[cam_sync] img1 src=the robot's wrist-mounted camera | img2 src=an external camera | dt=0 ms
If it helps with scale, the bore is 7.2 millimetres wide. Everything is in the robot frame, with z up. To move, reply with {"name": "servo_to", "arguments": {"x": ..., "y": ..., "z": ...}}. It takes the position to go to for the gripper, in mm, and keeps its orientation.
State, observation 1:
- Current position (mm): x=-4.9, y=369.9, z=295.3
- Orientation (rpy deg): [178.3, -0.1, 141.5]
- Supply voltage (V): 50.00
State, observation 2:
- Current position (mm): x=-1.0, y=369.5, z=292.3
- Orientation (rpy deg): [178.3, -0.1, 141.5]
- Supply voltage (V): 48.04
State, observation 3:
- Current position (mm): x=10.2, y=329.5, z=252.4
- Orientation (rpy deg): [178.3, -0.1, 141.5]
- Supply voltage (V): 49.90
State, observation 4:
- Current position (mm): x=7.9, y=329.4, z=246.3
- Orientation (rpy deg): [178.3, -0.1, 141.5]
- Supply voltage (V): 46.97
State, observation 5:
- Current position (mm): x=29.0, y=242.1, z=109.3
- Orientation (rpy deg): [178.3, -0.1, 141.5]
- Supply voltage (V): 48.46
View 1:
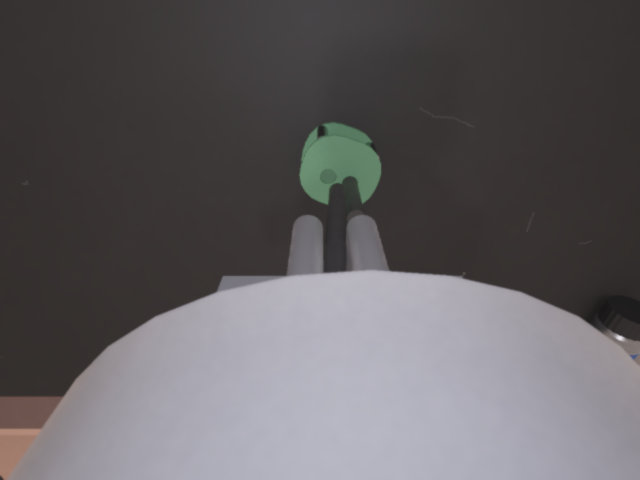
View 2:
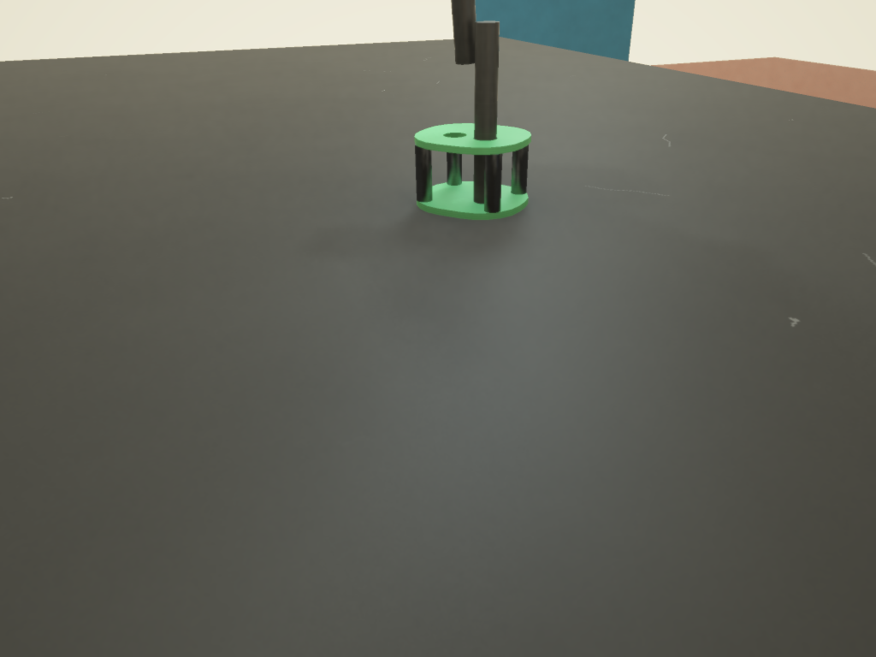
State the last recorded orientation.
[178.3, -0.1, 141.5]
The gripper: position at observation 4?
x=7.9, y=329.4, z=246.3
